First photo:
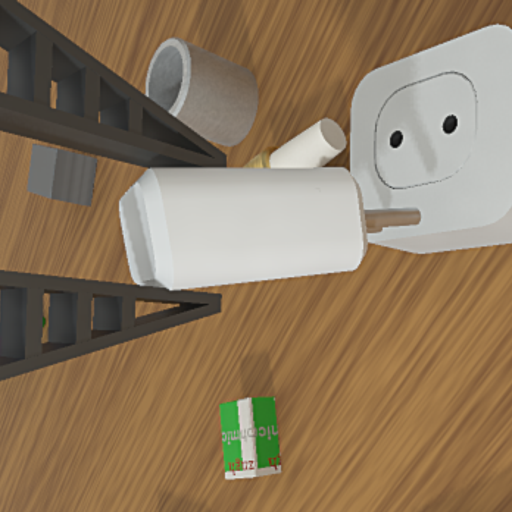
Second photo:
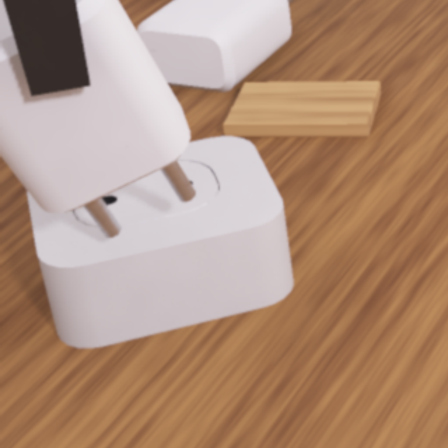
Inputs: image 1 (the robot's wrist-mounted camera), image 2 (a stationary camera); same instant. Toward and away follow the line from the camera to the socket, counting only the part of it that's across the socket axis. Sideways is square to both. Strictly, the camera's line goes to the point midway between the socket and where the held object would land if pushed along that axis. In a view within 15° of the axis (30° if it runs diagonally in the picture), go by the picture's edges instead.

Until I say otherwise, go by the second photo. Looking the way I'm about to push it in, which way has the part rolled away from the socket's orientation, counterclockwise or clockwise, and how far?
Clockwise, 2°.
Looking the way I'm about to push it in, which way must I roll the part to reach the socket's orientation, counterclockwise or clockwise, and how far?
Counterclockwise, 2°.
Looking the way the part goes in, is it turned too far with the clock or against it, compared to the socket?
With it
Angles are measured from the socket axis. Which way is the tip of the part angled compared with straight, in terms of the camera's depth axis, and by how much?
Away from the camera, 13°
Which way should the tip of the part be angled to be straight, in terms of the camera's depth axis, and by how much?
Toward the camera, 13°
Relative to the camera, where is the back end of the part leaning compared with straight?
Toward the camera
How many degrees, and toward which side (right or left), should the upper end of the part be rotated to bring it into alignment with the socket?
17° to the right
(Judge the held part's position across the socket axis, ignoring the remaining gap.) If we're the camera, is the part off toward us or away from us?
toward us
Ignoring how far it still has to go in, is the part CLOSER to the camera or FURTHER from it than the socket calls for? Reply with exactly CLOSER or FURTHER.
CLOSER
